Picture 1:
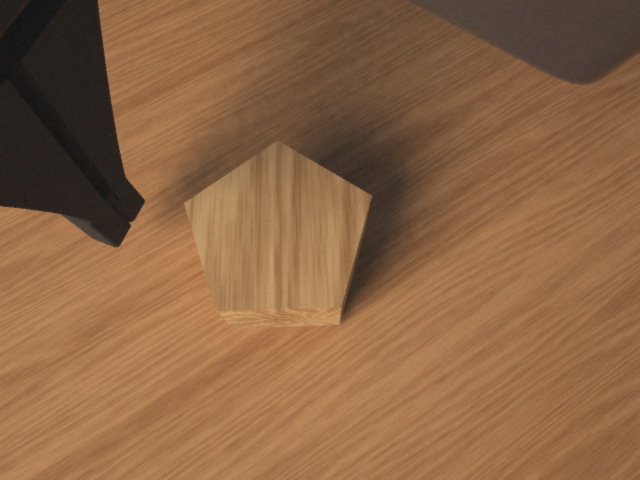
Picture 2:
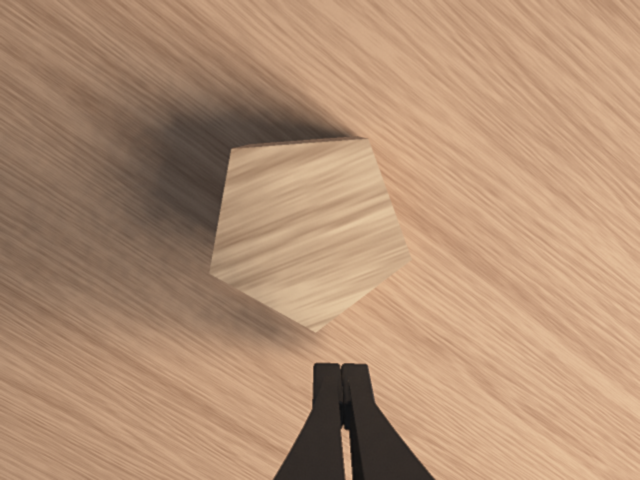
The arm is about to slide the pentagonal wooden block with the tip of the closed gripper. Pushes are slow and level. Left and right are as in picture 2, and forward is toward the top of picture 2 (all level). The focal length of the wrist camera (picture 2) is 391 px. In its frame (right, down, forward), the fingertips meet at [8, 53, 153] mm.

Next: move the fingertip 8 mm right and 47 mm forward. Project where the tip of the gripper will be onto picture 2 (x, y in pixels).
[365, 261]

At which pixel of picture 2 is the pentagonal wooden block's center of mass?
[308, 222]

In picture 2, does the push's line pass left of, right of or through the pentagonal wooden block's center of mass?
Right of it

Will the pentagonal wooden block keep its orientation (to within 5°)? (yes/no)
no

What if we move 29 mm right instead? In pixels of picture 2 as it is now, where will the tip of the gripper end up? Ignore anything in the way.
[413, 375]
